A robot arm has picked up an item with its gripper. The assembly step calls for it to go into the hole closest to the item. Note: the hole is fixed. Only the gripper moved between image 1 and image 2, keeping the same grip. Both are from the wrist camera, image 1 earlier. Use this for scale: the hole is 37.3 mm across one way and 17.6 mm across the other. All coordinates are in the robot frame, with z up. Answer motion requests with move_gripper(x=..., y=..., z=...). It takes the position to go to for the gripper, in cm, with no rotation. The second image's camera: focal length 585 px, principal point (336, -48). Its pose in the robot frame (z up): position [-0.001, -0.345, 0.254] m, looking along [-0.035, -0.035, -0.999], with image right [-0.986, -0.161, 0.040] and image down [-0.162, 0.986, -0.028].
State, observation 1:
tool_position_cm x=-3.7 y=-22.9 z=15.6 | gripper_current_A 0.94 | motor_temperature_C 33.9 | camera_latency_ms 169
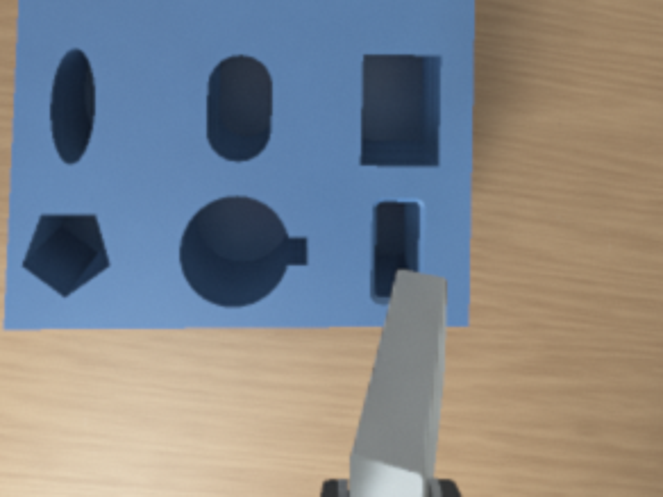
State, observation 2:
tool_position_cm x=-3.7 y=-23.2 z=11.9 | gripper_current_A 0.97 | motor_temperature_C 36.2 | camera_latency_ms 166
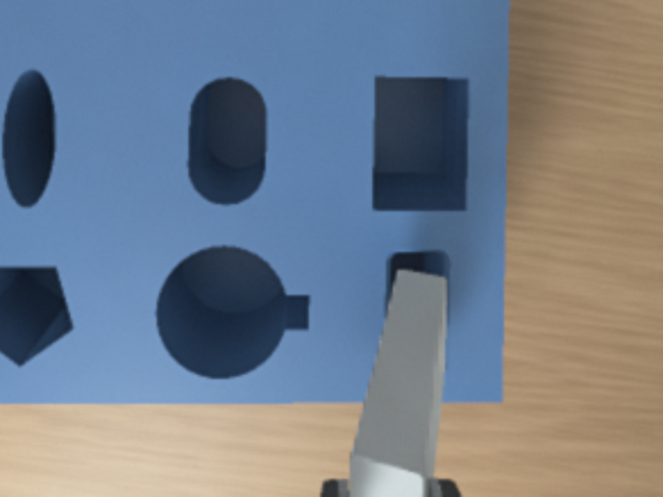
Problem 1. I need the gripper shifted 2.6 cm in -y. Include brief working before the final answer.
Now at x=-3.7 y=-23.2 z=11.9
Move by x=0.0 y=-2.6 z=0.0
x: -3.7 + 0.0 = -3.7
y: -23.2 - 2.6 = -25.8
z: 11.9 + 0.0 = 11.9
=> move_gripper(x=-3.7, y=-25.8, z=11.9)
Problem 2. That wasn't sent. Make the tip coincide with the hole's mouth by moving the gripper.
move_gripper(x=-3.7, y=-23.2, z=11.2)
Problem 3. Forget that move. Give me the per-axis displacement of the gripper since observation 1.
x=0.0 y=-0.3 z=-3.7
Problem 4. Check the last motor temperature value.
36.2 C
